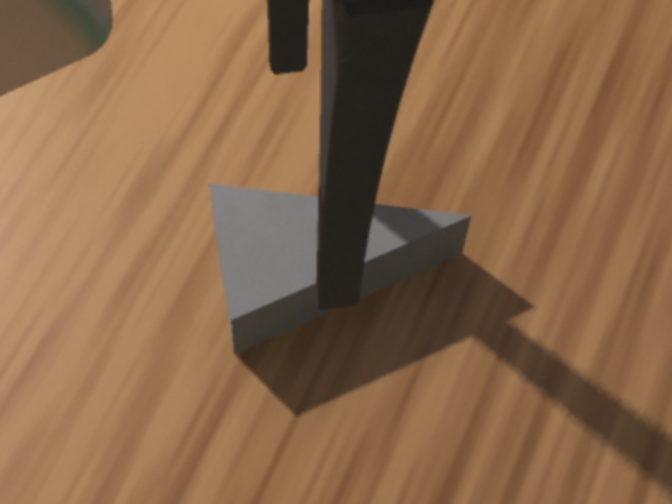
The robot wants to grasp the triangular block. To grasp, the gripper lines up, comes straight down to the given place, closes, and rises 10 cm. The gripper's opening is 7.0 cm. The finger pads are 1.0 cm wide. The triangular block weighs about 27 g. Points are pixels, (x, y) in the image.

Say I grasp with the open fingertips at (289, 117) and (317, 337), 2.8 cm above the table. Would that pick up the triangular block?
No.
